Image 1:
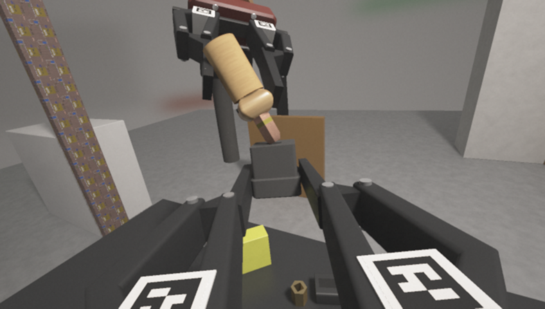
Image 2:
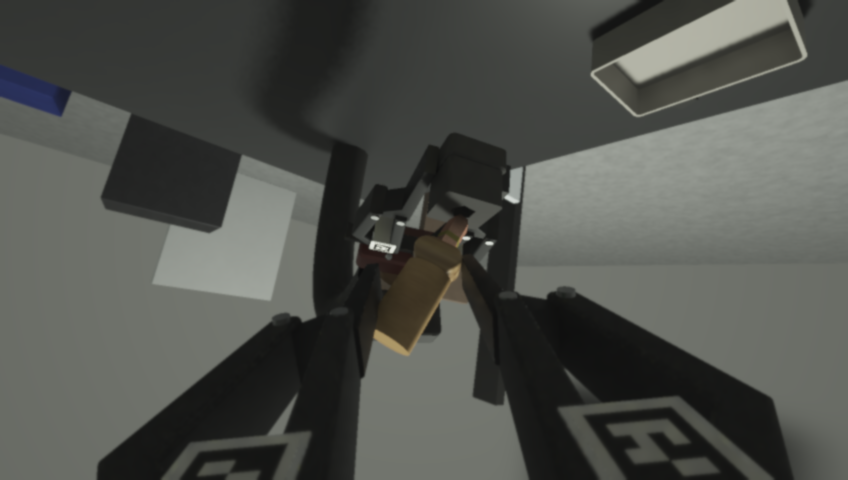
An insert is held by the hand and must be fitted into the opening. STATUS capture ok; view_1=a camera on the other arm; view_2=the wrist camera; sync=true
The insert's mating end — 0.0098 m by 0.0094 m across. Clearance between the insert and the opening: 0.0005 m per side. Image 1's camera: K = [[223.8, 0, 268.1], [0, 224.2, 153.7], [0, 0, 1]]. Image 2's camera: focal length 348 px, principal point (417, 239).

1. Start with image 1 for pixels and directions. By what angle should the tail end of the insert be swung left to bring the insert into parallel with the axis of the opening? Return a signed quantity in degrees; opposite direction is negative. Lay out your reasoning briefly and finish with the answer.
Tip at (275, 141)
50 mm back along its center line: (231, 65)
If it were straight, that would be at (266, 51)
The difference has a component of 37.0 px left
At about 1.78 px/mm, that's 37.0 / 1.78 = 20.8 mm
Its tail end leans asin(20.8 / 50) = 25° that way, so its tip points right
So: -25

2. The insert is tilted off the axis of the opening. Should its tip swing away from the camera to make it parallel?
Yes

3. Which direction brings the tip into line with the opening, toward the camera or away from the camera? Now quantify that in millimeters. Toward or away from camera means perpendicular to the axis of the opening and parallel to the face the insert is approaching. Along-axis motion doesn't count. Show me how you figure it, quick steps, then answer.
Image 1: tip at (275, 141), opening at (273, 143)
Image 2: tip at (461, 219), opening at (462, 212)
Let g be the gap along the axis, d the offset away from image 1's camera, and s the offset to the right in image 1
s ≈ 1.3 mm
In image 1 it looks 1.0 mm out along the axis: 0.99 g + 0.13 d = 1.0
In image 2 it looks 3.4 mm out along the axis: 0.87 g - 0.46 d + 0.16 s = 3.4
Solving: g = 1.5 mm, d = -4.0 mm
So: 4.0 mm away

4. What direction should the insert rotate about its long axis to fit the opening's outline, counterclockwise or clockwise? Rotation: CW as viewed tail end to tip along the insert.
Clockwise
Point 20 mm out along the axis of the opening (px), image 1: (270, 109)
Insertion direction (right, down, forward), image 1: [0.10, 0.98, 0.17]
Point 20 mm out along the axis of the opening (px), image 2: (459, 253)
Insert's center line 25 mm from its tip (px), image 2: (435, 261)
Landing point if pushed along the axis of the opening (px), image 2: (462, 216)
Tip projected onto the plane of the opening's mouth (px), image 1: (275, 143)

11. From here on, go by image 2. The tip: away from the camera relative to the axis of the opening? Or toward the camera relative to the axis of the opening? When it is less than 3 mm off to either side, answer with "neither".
Away

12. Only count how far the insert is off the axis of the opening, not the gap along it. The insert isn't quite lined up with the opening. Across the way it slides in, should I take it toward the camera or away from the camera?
toward
